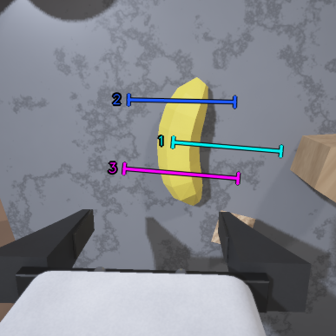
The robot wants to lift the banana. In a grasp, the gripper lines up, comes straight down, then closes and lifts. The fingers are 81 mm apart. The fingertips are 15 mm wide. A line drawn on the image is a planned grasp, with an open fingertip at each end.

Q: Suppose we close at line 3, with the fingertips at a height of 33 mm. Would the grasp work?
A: No
